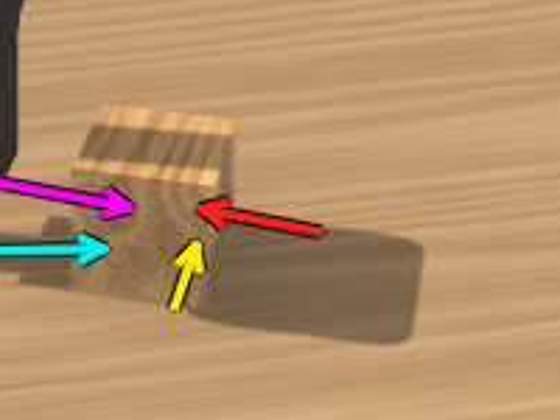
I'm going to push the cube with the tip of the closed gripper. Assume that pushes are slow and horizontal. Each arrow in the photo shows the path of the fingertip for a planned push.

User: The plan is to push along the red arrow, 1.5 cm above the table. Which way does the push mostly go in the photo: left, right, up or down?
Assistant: left

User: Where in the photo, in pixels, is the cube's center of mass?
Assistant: [154, 204]

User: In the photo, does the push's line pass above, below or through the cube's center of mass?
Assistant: Through it

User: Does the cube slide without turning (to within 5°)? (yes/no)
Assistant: yes
